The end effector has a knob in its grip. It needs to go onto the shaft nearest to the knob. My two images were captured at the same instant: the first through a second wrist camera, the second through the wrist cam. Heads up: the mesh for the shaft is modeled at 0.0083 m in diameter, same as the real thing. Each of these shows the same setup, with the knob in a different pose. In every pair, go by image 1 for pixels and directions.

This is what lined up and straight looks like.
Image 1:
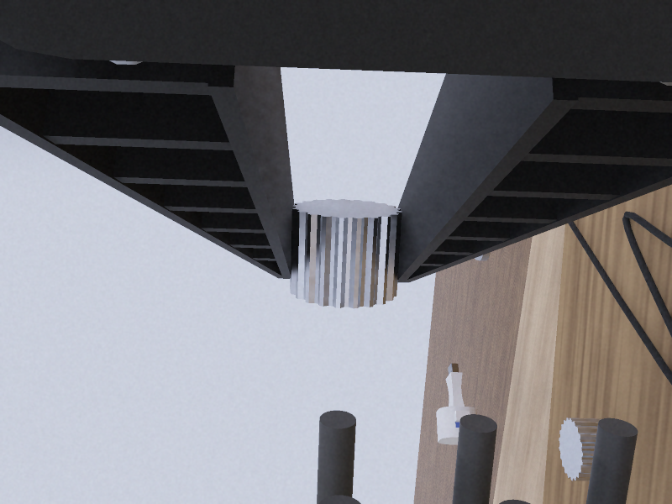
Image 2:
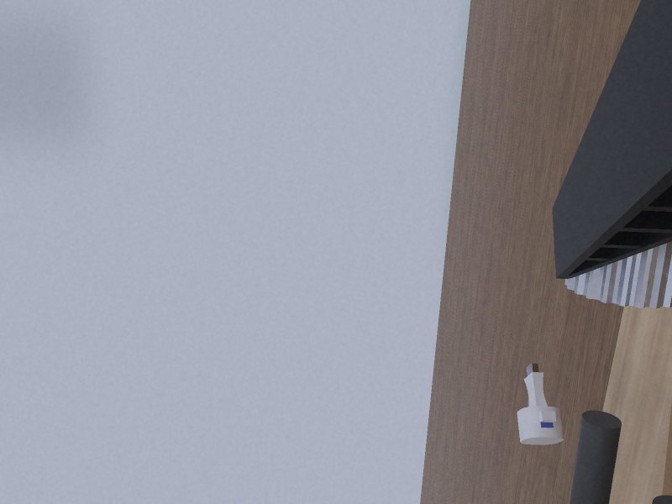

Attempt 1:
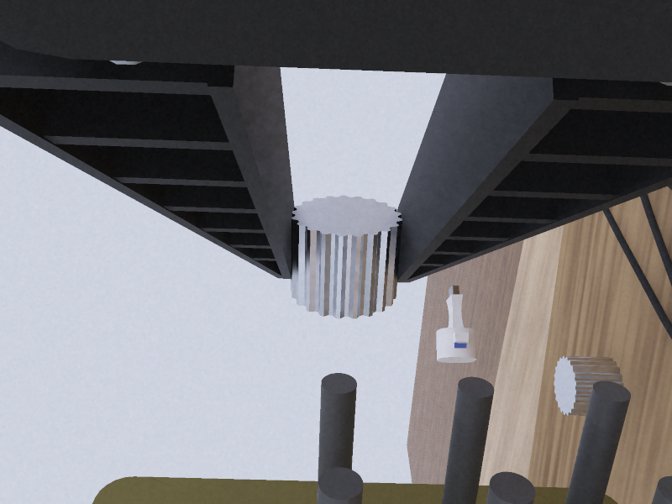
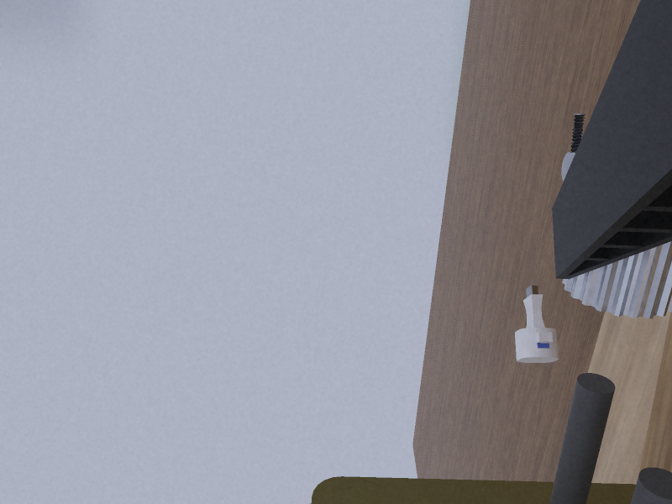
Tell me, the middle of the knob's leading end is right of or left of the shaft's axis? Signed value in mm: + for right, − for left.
0
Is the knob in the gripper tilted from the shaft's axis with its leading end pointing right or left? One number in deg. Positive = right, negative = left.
0

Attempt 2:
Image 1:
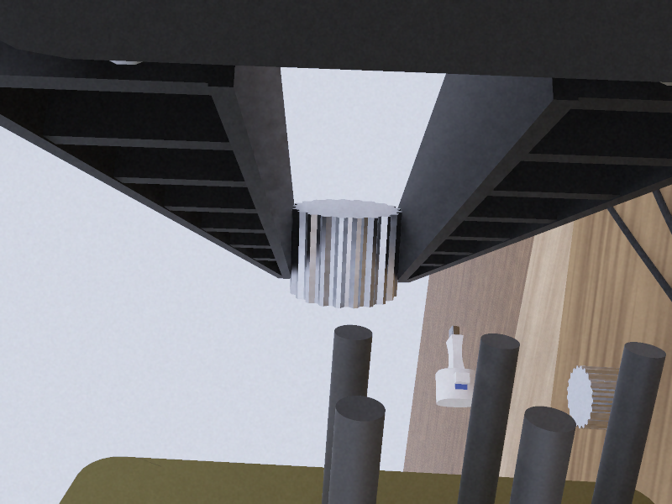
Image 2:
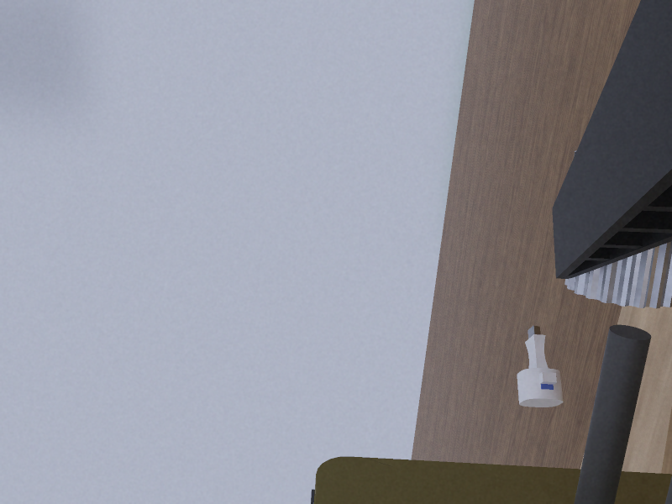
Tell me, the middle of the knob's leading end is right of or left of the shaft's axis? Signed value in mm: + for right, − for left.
-3
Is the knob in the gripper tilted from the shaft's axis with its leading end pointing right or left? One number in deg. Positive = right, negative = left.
2

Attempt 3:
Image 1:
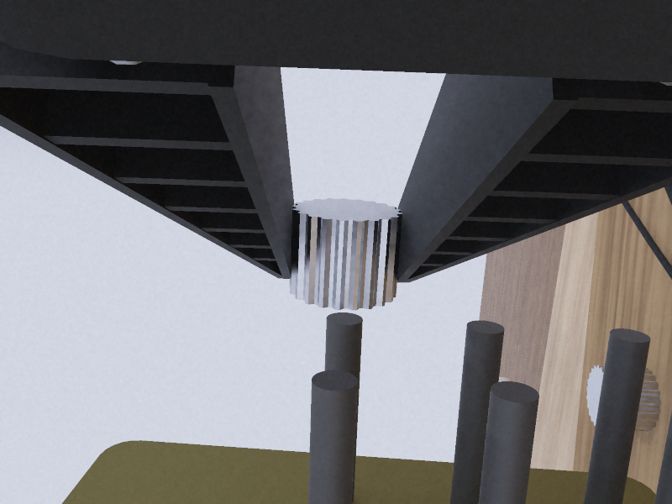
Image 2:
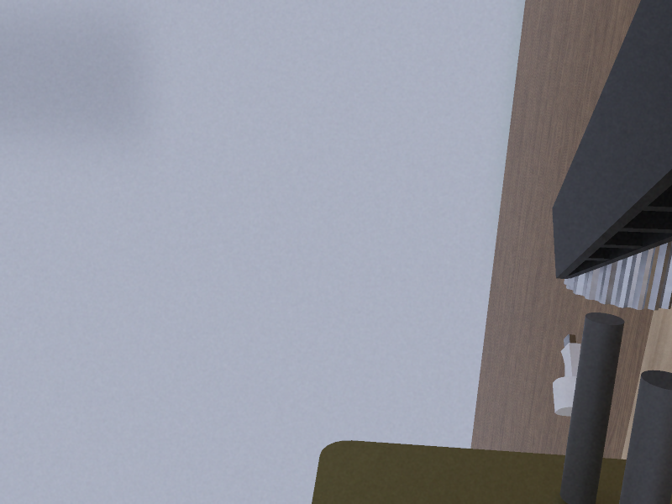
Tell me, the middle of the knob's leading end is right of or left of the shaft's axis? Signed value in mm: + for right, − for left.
-1
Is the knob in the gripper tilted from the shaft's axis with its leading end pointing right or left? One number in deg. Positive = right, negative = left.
-1

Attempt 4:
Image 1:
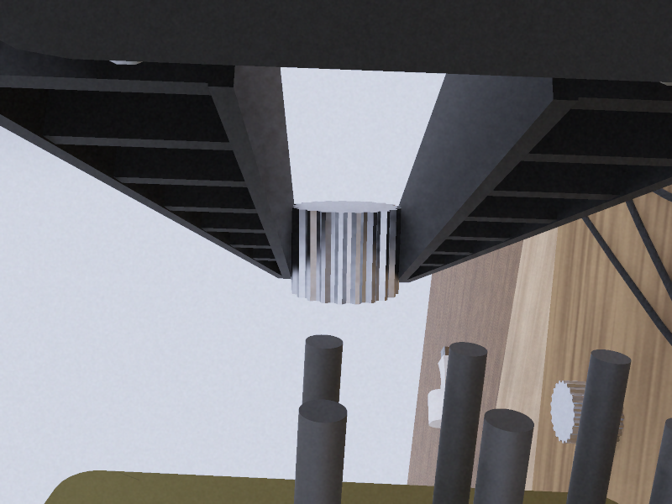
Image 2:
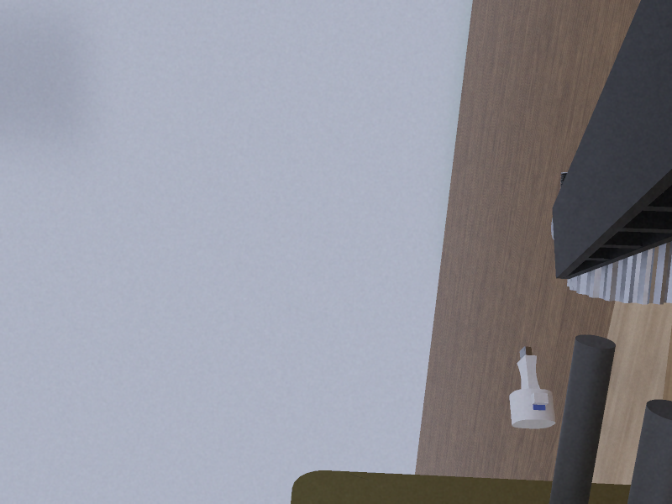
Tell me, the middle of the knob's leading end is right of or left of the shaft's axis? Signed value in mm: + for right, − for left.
4
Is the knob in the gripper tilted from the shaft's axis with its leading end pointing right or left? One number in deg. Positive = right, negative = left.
3

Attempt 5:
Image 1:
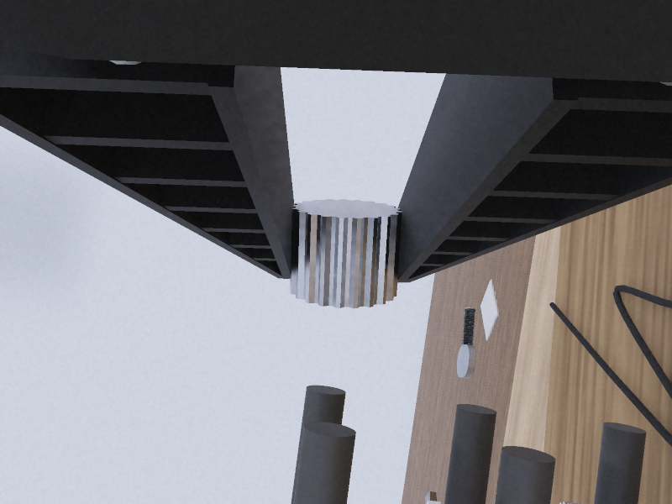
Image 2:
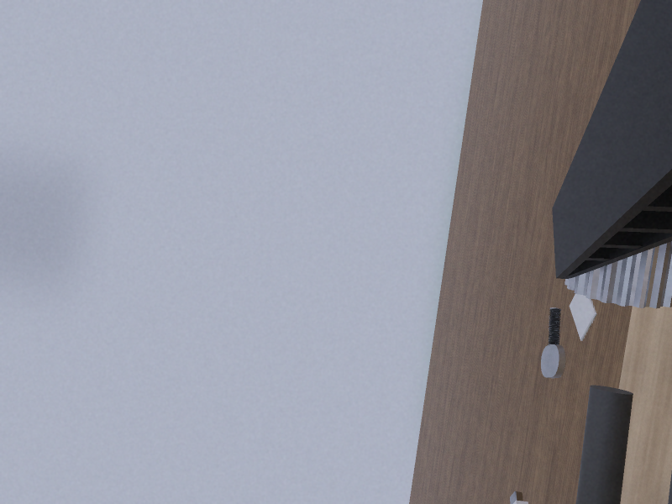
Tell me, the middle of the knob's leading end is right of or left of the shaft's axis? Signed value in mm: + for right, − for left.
1
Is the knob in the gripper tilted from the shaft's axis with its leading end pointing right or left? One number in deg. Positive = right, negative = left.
5
